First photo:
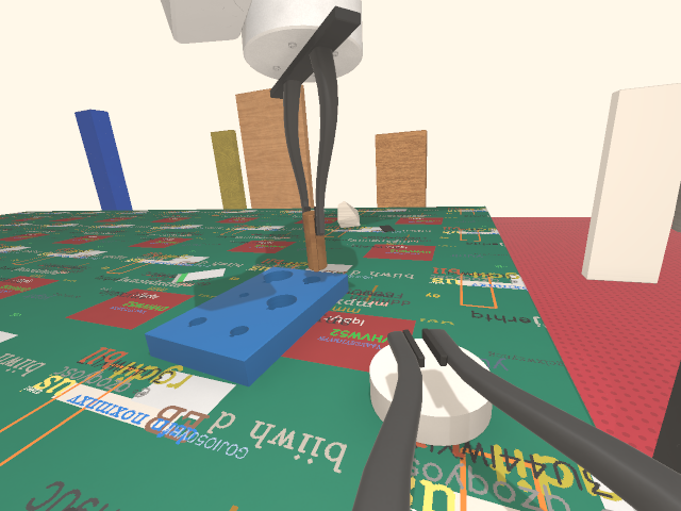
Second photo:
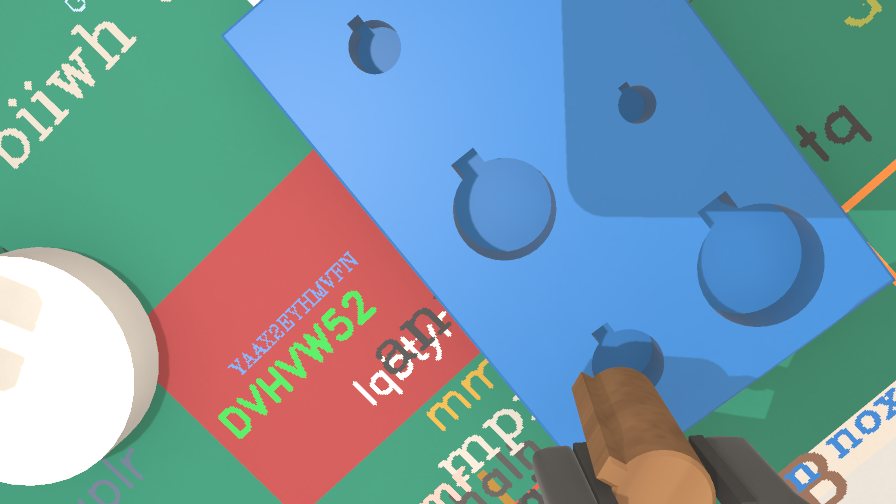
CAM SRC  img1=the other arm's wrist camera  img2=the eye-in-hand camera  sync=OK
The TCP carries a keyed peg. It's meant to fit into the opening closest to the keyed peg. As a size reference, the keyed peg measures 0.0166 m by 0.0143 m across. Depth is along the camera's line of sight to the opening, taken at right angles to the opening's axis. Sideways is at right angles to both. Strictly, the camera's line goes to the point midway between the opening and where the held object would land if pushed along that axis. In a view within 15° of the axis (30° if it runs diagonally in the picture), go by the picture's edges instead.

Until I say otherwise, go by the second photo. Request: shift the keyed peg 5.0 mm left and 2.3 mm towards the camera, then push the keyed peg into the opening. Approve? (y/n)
No. That move goes the wrong way. Swing the keyed peg's tail end 2 degrees away from the camera, pivoting on its tip. Roll it 23 degrees clockwise, as seen from its tail end. Shift the keyed peg 5.0 mm right and 2.3 mm towards the camera. Then push it straight in.
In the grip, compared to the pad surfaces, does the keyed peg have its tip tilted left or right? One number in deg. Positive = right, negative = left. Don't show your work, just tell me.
8
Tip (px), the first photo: (317, 267)
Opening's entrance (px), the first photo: (312, 279)
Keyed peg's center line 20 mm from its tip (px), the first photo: (315, 242)
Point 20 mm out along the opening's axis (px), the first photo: (309, 254)
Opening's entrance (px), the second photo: (627, 364)
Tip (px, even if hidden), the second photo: (619, 402)
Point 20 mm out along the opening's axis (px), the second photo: (648, 398)
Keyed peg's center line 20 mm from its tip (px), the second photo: (636, 441)
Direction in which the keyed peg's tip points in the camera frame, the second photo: [0.07, -0.13, 0.99]
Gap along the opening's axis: 10.0 mm
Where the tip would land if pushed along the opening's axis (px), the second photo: (610, 385)
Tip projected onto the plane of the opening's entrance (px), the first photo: (319, 279)
